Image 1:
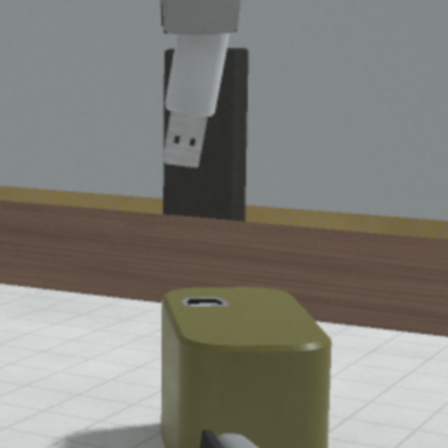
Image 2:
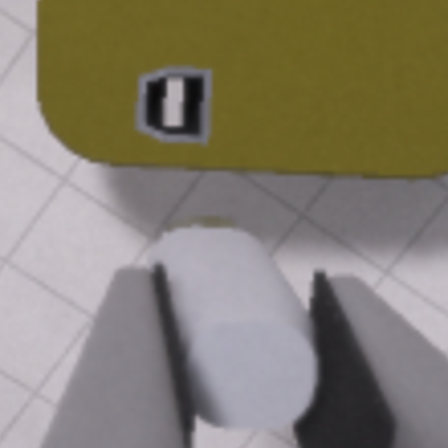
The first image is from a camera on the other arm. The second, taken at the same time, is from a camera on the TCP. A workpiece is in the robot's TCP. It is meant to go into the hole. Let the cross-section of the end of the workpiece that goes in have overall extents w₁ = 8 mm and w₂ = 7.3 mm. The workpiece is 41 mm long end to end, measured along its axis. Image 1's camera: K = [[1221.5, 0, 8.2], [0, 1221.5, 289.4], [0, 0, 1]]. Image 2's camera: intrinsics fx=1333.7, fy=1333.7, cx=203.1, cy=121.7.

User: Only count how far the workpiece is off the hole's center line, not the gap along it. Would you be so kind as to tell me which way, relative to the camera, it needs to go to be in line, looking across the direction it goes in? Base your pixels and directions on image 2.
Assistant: Toward the camera

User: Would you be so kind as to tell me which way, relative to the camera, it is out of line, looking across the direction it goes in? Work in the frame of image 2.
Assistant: Away from the camera

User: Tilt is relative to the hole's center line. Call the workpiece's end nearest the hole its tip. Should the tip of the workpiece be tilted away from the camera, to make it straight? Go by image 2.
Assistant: No

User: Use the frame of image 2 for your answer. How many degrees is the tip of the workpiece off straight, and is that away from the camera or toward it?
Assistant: 9°, away from the camera

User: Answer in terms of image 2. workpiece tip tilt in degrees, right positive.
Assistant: -6

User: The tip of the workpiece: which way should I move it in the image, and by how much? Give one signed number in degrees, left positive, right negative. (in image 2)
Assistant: -6°
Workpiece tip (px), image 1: (179,162)
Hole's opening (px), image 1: (204,301)
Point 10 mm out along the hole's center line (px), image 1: (204,260)
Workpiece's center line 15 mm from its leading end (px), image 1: (191,97)
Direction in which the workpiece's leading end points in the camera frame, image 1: [-0.14, 0.94, 0.30]
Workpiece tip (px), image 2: (195,250)
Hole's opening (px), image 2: (173,105)
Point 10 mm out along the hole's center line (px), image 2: (172,128)
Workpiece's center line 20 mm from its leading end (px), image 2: (217,301)
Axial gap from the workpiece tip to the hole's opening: 33.5 mm
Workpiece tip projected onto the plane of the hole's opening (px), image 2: (196,152)
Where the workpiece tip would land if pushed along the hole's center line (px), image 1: (178,305)

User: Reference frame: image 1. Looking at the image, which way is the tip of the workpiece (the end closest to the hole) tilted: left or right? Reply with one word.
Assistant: left

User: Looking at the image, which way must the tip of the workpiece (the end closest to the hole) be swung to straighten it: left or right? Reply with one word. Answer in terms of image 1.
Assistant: right

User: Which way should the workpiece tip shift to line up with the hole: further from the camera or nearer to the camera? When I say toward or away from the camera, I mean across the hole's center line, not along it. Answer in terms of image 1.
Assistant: Further

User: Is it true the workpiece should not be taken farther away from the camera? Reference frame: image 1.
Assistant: No
